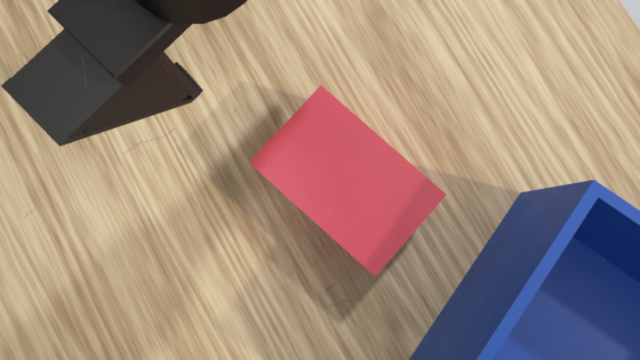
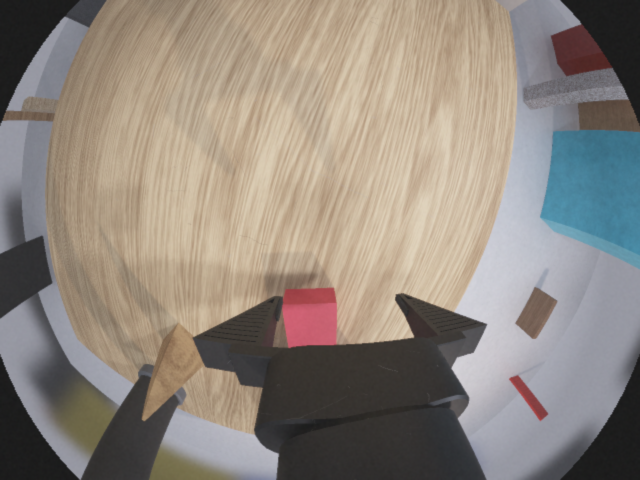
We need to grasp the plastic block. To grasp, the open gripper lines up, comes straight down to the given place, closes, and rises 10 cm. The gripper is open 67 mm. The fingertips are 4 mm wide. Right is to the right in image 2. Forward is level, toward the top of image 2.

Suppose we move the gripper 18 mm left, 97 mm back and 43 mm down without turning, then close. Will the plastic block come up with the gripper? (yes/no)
no

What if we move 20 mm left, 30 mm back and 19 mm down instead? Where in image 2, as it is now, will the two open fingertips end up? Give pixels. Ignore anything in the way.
[262, 319] and [354, 319]

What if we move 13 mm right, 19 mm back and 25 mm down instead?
[307, 303] and [396, 300]

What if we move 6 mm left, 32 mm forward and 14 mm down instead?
[273, 240] and [385, 239]

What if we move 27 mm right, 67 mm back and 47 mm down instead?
[324, 333] and [393, 328]
